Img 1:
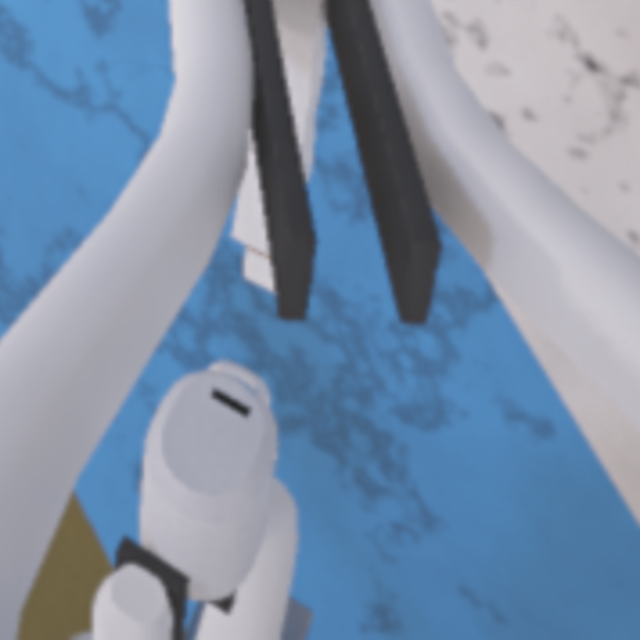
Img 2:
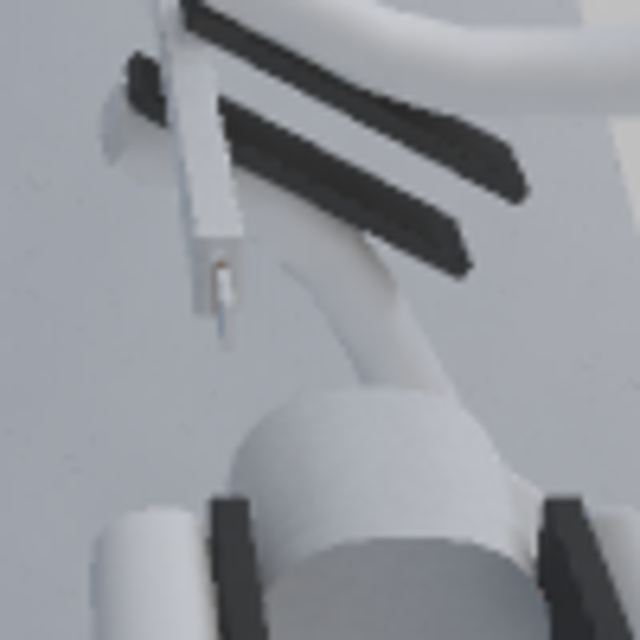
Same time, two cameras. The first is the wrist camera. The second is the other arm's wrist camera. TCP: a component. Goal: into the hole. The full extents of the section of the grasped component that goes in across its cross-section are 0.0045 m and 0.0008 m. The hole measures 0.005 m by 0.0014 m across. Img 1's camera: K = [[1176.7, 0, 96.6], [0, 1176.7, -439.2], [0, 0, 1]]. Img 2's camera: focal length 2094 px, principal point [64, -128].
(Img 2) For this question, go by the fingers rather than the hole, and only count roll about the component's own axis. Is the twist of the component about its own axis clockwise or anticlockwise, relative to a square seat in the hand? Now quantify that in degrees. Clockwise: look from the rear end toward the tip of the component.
clockwise, 30.9 degrees
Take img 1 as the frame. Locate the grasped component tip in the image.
[262, 282]
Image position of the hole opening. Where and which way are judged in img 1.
[230, 402]
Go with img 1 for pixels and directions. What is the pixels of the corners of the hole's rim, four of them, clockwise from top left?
[214, 386], [252, 408], [247, 418], [209, 396]
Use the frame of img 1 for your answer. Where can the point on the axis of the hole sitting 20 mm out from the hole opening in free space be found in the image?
[243, 285]
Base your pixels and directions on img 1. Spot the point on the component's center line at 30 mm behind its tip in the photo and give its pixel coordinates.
[284, 82]
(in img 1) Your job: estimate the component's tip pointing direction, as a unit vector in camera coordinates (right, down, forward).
[-0.03, 0.94, 0.35]
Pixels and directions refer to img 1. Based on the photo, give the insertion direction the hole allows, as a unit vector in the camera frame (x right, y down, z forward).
[-0.03, 0.93, 0.36]
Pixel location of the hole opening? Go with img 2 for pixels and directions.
[293, 470]
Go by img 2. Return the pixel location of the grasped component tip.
[227, 327]
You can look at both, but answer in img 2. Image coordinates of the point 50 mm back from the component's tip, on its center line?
[177, 28]
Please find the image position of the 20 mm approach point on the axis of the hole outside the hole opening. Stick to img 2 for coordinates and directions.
[260, 300]
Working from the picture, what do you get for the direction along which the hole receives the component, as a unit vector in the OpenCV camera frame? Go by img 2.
[0.02, 0.37, -0.93]
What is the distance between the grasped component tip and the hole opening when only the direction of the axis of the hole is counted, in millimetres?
19 mm
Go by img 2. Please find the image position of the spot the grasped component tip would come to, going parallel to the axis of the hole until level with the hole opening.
[253, 488]
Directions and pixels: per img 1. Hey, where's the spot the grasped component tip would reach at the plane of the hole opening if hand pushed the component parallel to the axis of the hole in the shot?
[249, 390]
